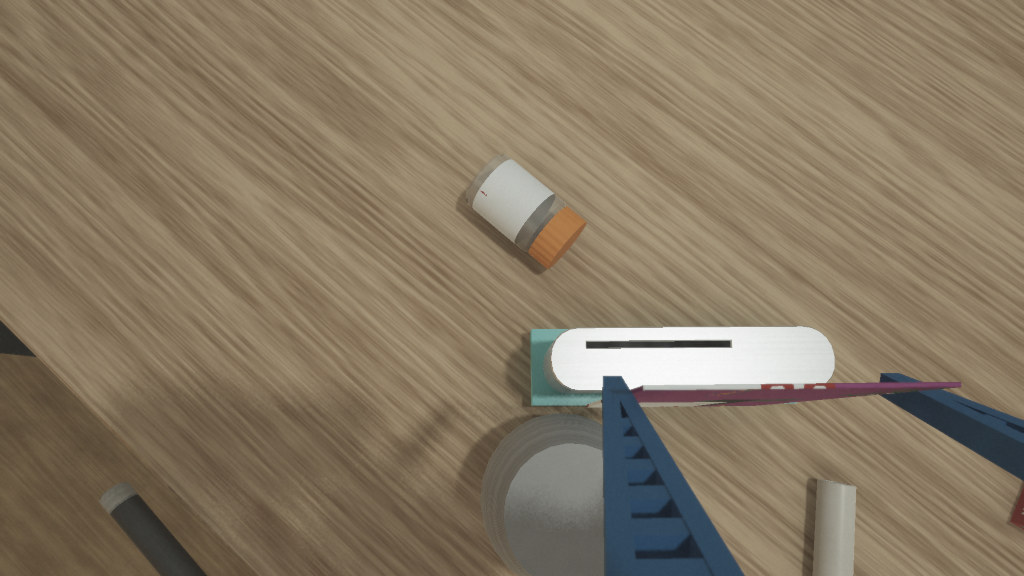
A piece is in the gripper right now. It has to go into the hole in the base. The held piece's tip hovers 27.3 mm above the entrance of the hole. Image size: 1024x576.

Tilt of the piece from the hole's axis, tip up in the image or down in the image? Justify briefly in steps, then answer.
Tip at [669, 405]
50 mm back along its center line: [725, 397]
If it were straight, that would be at [732, 405]
The difference has a component of 9.6 px up in the image
At about 4.42 px/mm, that's 9.6 / 4.42 = 2.2 mm
Its tail end leans asin(2.2 / 50) = 3° that way, so its tip points down in the image
=> down
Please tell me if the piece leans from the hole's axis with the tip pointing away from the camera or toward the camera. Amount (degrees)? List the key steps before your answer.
Tip at [669, 405]
50 mm back along its center line: [725, 397]
If it were straight, that would be at [732, 405]
The difference has a component of 4.1 px toward the camera
At about 4.17 px/mm, that's 4.1 / 4.17 = 1.0 mm
Its tail end leans asin(1.0 / 50) = 1° that way, so its tip points away from the camera
=> away, 1°
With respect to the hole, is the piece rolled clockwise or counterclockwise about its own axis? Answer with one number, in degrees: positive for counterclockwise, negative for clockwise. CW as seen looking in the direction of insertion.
0
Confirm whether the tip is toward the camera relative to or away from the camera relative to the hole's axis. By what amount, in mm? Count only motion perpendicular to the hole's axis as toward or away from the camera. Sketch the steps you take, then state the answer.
Tip at [669, 405], hole at [658, 344]
Gap along the axis ≈ 27.3 mm
Pushed straight in, it lands at [648, 405]
Its miss has a component of 25.2 px toward the camera
Scale that way ≈ 2.61 px/mm
Offset = 25.2 / 2.61 = 9.7 mm
=> toward, 9.7 mm
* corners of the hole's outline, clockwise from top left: [587, 341], [730, 340], [730, 346], [587, 347]
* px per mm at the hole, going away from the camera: 2.6
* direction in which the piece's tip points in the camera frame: [0.02, 0.25, 0.97]
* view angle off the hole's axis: 17°
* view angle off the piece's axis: 15°
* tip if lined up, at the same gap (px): [681, 335]
